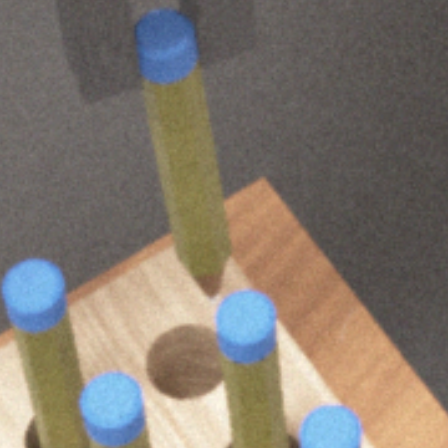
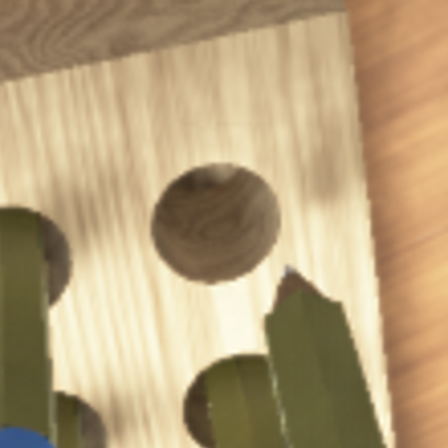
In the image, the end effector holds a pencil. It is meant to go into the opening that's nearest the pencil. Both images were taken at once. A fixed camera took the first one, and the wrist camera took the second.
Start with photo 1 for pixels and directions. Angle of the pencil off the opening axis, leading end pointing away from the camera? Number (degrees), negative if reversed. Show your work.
Leading end at x=214, y=303
50 mm back along its center line: x=185, y=153
If it were straight, that would be at x=195, y=159
The difference has a component of 7.6 px away from the camera
At about 5.05 px/mm, that's 7.6 / 5.05 = 1.5 mm
Its back end leans asin(1.5 / 50) = 2° that way, so its leading end points towards the camera
Answer: -2
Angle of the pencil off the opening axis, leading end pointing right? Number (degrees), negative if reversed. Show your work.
Leading end at x=214, y=303
50 mm back along its center line: x=185, y=153
If it were straight, that would be at x=195, y=159
The difference has a component of 9.2 px left
At about 5.96 px/mm, that's 9.2 / 5.96 = 1.5 mm
Its back end leans asin(1.5 / 50) = 2° that way, so its leading end points right
Answer: +2
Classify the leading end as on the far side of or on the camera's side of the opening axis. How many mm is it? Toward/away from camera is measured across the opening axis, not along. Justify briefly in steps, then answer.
Photo 1: leading end at x=214, y=303, opening at x=187, y=361
Photo 2: leading end at x=288, y=268, opening at x=215, y=224
Let g be the gap along the axis, d the offset away from photo 1's camera, and s the offset to the right in photo 1
s ≈ 6.3 mm
In photo 1 it looks 9.5 mm out along the axis: 0.47 g + 0.88 d - 0.01 s = 9.5
In photo 2 it looks 6.8 mm out along the axis: 0.42 g - 0.8 d + 0.44 s = 6.8
Solving: g = 15.0 mm, d = 2.8 mm
Answer: 2.8 mm to the far side
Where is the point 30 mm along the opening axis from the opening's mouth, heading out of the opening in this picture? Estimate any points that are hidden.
x=175, y=282
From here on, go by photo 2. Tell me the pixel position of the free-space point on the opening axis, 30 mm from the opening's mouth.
x=242, y=338
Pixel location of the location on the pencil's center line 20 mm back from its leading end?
x=307, y=342
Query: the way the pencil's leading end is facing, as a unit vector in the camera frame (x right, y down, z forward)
[0.03, -0.55, 0.83]
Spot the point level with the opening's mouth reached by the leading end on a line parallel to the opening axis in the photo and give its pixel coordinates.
x=272, y=214
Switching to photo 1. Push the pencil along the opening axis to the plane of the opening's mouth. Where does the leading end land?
x=219, y=342
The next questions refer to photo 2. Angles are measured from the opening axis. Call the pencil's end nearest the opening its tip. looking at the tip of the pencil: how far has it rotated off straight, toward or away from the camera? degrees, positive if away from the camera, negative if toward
+2°
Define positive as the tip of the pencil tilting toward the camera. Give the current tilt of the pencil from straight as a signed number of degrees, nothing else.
-2
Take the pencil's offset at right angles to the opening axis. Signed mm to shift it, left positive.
6.9 mm
